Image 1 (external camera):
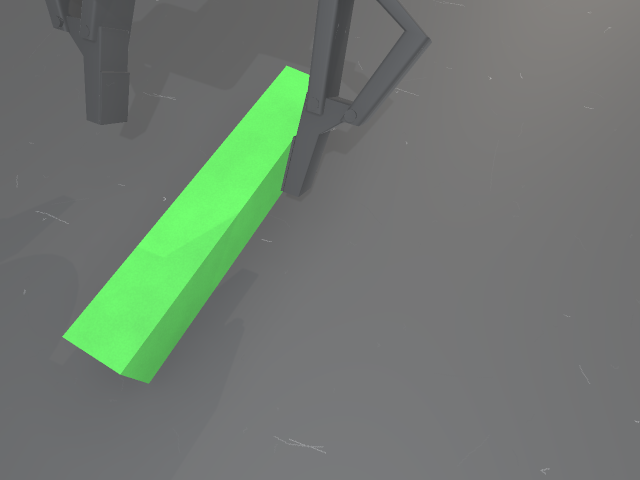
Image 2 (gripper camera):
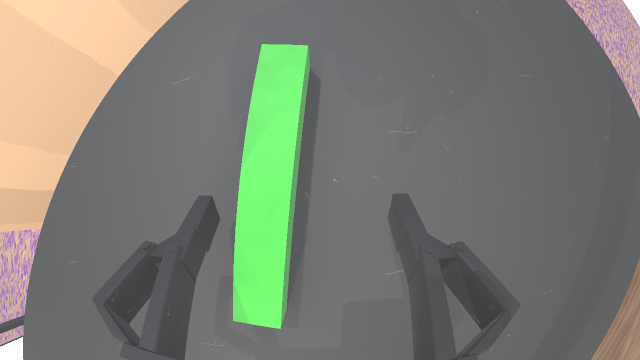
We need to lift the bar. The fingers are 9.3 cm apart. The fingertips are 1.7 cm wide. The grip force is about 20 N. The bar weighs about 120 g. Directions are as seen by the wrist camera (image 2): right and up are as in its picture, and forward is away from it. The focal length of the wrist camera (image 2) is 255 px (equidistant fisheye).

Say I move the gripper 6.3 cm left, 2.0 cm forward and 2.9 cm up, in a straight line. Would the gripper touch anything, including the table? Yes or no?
Yes

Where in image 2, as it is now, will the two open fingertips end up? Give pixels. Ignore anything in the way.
(149, 159) and (275, 154)

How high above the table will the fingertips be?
1.0 cm
